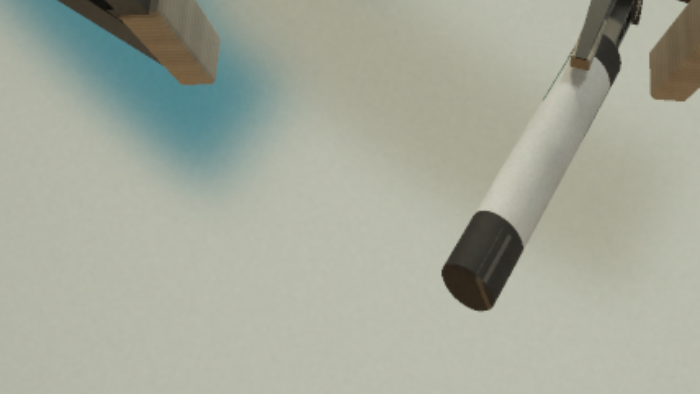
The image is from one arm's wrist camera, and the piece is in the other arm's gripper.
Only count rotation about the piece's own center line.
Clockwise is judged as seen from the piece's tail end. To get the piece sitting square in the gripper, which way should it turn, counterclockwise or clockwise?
counterclockwise
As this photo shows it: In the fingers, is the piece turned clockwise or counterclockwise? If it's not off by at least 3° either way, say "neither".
counterclockwise
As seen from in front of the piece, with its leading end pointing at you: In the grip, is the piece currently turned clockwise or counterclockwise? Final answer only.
counterclockwise
